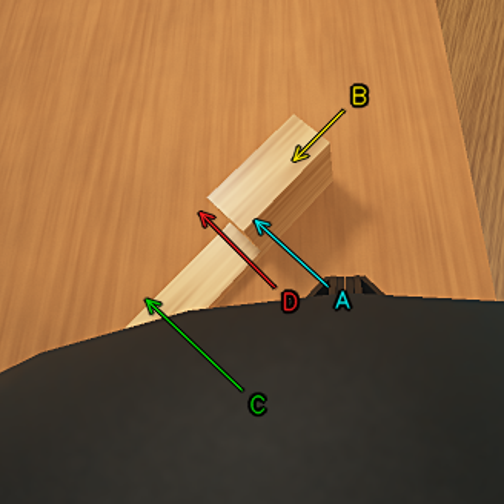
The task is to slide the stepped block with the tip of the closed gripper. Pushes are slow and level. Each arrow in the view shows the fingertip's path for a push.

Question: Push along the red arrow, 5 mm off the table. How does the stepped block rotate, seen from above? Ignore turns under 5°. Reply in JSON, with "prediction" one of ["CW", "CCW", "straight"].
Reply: {"prediction": "CW"}
